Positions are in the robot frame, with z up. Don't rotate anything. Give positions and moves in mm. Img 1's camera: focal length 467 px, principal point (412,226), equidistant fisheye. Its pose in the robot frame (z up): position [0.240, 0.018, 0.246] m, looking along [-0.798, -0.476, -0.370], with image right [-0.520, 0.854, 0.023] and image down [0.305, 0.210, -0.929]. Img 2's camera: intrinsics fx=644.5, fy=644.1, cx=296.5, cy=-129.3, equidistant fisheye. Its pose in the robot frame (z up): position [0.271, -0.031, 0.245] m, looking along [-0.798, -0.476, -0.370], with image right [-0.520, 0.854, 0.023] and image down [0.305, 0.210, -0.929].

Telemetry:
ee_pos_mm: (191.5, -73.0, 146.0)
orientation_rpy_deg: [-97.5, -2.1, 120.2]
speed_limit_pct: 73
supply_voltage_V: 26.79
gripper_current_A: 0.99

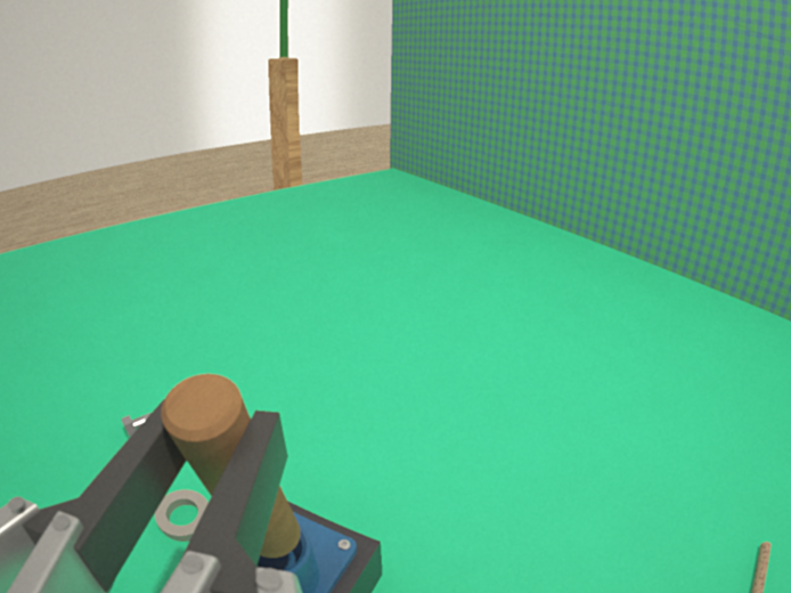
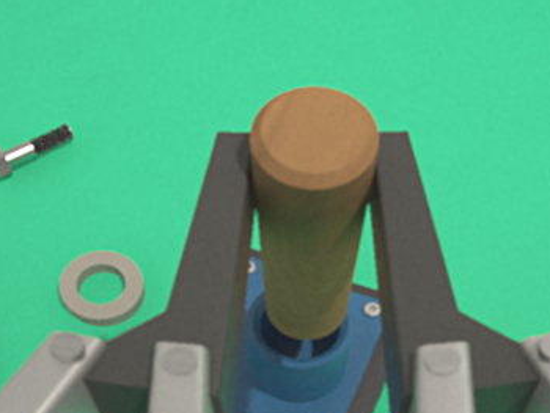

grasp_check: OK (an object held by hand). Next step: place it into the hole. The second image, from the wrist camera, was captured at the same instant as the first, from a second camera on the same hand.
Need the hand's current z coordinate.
146.0 mm
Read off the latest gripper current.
0.99 A
